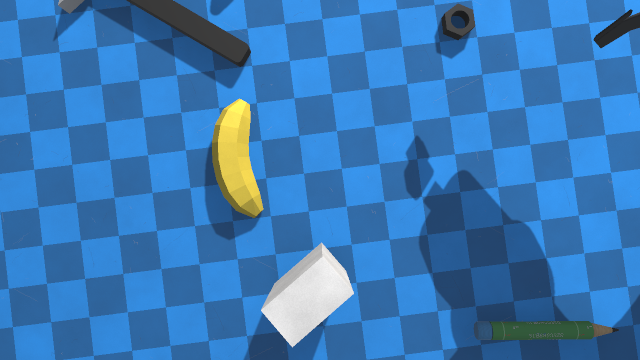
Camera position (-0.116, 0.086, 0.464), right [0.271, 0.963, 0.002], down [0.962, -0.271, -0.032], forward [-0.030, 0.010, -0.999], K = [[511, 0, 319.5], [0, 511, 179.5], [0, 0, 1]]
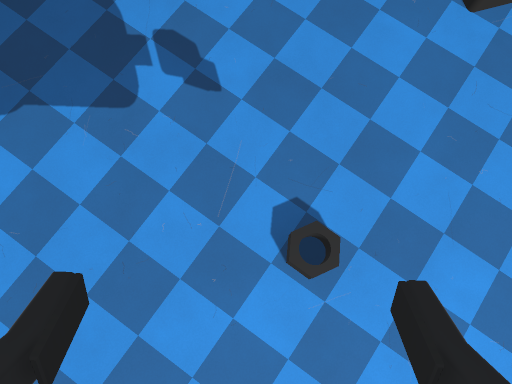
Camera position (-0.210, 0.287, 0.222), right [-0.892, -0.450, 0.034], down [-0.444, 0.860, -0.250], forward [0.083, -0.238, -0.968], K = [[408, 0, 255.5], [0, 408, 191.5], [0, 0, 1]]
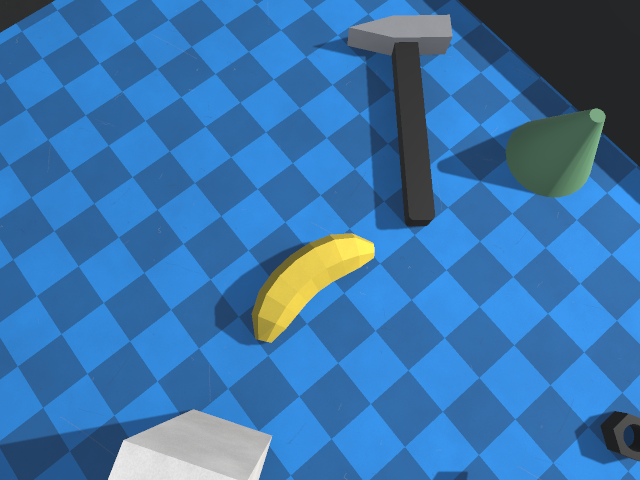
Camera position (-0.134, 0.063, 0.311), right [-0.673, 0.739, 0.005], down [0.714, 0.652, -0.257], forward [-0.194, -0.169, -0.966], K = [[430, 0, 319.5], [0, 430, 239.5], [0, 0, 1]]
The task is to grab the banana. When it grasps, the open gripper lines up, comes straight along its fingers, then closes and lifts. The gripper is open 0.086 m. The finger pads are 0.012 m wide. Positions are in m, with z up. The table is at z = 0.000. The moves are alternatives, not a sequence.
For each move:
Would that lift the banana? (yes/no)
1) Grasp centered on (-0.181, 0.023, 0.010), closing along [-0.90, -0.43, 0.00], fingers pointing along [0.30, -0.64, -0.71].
yes
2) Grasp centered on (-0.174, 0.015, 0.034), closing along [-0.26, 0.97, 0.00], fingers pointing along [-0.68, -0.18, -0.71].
no
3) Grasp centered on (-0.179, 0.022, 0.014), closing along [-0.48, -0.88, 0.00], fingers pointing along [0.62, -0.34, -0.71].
yes
